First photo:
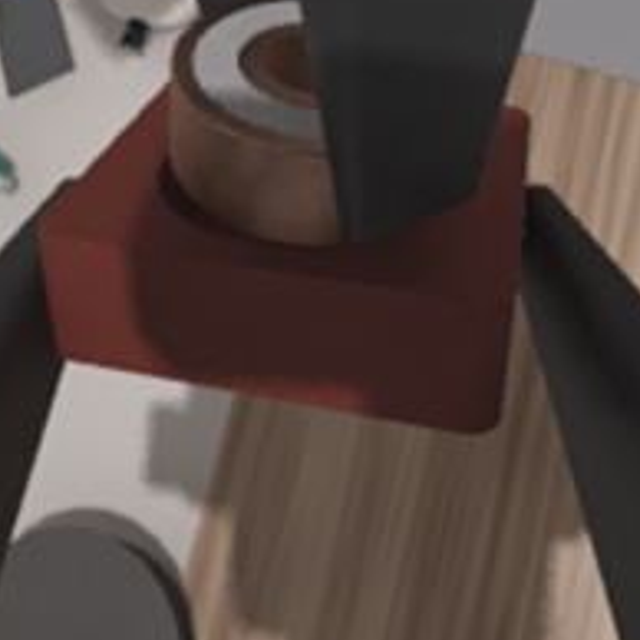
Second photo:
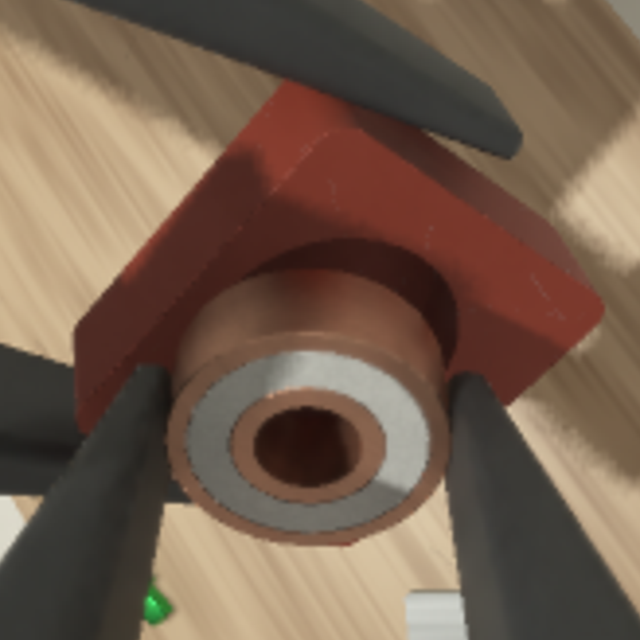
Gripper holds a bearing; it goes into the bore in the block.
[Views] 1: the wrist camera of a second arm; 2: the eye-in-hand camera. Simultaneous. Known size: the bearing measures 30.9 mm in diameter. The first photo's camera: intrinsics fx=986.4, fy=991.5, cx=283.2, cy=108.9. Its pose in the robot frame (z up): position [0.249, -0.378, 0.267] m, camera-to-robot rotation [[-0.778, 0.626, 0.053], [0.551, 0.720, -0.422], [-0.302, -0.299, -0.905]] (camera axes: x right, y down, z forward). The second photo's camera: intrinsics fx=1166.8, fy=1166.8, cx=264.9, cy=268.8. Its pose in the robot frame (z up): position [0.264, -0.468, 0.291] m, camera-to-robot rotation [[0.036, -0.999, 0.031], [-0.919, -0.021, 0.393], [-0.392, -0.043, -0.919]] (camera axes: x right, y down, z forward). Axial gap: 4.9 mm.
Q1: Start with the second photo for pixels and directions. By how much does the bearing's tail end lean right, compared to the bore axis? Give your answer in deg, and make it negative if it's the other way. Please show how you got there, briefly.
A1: Leading end at [308, 379]
10 mm back along its center line: [307, 438]
If it were straight, that would be at [326, 439]
The difference has a component of 17.4 px left
At about 9.27 px/mm, that's 17.4 / 9.27 = 1.9 mm
Its tail end leans asin(1.9 / 10) = 11° that way, so its leading end points right
So: -11

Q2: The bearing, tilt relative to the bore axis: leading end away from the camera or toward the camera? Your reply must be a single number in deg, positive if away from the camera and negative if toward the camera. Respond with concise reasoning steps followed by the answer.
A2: Leading end at [308, 379]
10 mm back along its center line: [307, 438]
If it were straight, that would be at [326, 439]
The difference has a component of 4.8 px toward the camera
At about 6.6 px/mm, that's 4.8 / 6.6 = 0.7 mm
Its tail end leans asin(0.7 / 10) = 4° that way, so its leading end points away from the camera
So: +4
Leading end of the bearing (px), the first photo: [308, 148]
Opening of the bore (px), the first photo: [292, 173]
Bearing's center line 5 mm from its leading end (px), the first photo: [312, 112]
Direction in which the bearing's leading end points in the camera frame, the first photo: [-0.07, 0.81, 0.58]
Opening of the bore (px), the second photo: [331, 347]
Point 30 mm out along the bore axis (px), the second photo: [394, 540]
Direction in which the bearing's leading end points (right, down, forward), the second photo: [0.04, -0.56, 0.82]
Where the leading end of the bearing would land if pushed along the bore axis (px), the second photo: [300, 352]
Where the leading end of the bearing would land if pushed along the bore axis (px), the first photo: [308, 187]
